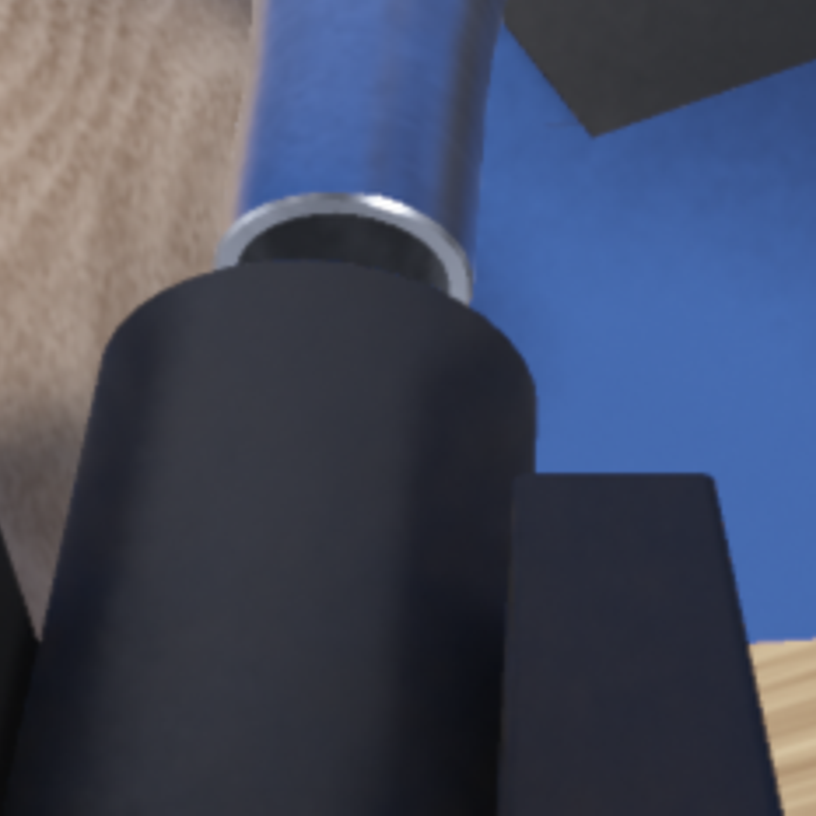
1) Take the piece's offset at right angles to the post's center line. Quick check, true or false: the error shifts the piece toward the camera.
True
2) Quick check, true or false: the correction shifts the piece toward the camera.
False
